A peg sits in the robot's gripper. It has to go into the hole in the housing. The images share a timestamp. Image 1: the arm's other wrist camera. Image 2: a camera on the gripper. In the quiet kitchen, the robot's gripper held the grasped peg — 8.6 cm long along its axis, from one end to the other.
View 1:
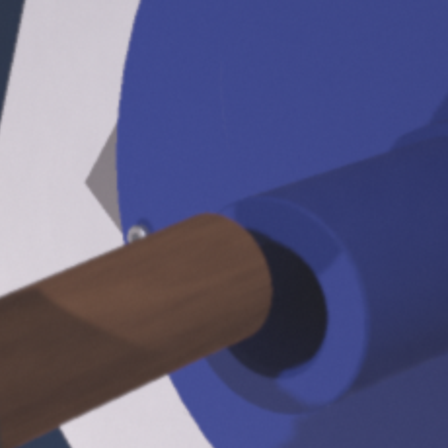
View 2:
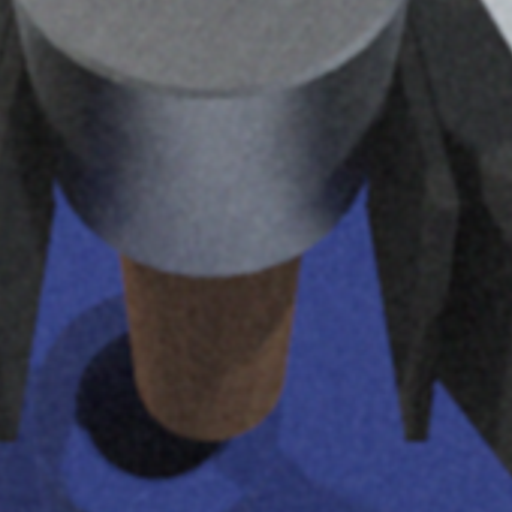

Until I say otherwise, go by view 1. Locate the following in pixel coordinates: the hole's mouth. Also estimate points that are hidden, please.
(265, 309)
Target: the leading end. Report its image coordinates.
(217, 277)
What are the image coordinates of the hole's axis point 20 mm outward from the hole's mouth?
(159, 350)
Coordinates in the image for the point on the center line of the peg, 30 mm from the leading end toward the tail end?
(44, 354)
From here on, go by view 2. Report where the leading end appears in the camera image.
(210, 366)
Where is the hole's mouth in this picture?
(157, 403)
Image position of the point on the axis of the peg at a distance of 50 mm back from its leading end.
(210, 175)
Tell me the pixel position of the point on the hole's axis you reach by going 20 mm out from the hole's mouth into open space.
(164, 347)
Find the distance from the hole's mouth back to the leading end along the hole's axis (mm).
7 mm
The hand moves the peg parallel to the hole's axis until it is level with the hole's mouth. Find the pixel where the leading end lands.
(206, 386)
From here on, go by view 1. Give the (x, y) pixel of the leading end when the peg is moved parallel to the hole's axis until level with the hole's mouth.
(255, 263)
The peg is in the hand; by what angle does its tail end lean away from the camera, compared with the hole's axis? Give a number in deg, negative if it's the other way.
2.4
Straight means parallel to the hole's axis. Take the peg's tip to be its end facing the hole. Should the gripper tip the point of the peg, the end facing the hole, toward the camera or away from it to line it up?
Away from it
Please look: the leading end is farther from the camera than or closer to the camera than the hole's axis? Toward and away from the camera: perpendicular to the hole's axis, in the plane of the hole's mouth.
closer
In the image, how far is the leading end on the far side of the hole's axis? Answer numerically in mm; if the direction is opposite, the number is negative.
-1
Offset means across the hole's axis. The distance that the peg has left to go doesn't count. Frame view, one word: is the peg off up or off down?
up
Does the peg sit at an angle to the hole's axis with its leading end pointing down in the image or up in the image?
up
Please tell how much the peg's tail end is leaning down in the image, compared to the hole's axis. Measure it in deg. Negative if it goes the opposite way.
3.5
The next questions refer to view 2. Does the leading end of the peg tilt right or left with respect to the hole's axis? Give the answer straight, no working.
right
